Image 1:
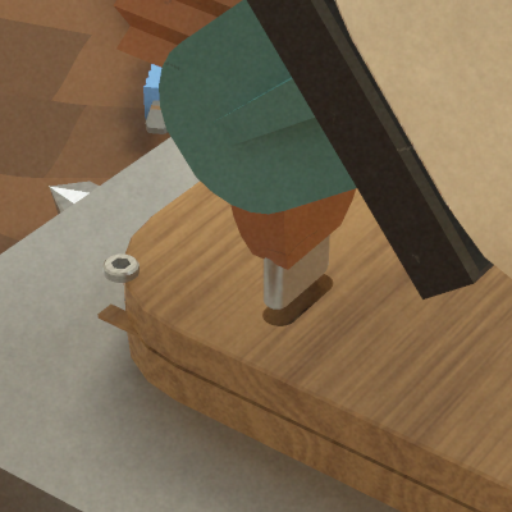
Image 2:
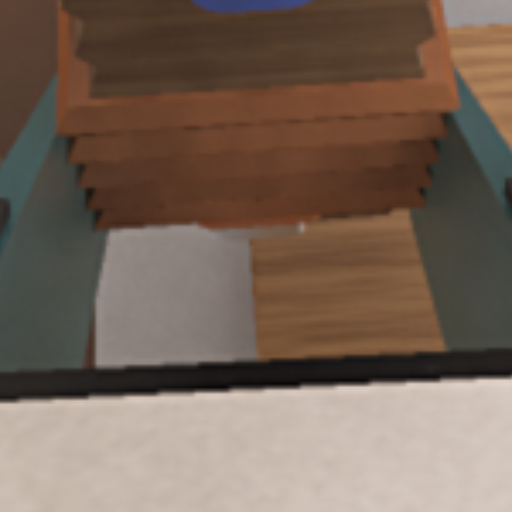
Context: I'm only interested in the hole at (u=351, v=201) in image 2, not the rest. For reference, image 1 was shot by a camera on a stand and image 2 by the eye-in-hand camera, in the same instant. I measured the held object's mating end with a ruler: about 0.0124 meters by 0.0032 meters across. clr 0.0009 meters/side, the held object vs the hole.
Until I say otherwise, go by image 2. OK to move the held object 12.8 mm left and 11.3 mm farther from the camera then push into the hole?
No. That move goes the wrong way. Move the held object 12.8 mm right and 11.3 mm farther from the camera. Then guide it straight in.
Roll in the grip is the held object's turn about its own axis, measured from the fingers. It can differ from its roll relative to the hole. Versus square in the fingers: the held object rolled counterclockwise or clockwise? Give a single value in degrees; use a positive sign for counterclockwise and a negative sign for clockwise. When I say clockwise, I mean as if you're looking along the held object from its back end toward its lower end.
+1.9
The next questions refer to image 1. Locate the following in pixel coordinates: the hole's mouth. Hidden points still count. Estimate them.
(298, 298)
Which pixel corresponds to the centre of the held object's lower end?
(296, 284)
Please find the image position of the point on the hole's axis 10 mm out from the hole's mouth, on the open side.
(299, 243)
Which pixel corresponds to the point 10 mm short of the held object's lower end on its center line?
(297, 222)
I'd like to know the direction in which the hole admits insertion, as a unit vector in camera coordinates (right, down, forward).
[-0.10, 0.76, 0.64]
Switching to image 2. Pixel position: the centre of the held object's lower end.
(258, 228)
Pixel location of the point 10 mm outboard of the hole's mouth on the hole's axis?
(355, 175)
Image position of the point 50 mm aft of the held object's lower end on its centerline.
(251, 34)
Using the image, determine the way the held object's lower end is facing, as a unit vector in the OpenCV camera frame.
[-0.03, 0.47, 0.88]
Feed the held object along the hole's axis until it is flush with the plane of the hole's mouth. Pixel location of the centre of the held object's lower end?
(260, 268)
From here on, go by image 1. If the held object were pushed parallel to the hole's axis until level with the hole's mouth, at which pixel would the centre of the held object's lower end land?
(294, 377)
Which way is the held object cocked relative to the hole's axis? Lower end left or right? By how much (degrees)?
left, 0.1 degrees
